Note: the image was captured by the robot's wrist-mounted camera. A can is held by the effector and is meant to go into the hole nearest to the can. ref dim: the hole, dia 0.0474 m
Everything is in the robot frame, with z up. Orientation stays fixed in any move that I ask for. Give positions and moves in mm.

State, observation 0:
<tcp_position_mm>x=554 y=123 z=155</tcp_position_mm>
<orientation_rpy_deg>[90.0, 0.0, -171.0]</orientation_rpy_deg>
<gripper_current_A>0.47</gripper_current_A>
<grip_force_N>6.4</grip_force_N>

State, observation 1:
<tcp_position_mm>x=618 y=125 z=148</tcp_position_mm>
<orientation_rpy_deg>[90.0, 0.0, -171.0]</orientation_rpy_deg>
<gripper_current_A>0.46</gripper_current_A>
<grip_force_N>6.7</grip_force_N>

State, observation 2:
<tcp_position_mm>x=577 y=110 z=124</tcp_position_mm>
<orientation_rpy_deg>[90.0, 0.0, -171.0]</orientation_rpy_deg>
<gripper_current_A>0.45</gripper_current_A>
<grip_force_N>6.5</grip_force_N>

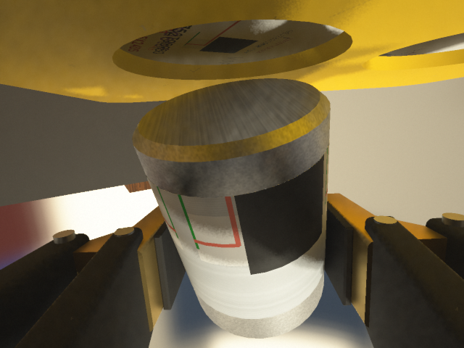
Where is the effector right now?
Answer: x=577 y=110 z=124
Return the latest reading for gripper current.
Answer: 0.45 A
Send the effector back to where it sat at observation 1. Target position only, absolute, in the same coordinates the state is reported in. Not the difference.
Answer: x=618 y=125 z=148
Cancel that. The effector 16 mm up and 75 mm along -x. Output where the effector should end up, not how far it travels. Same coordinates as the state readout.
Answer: x=502 y=110 z=140
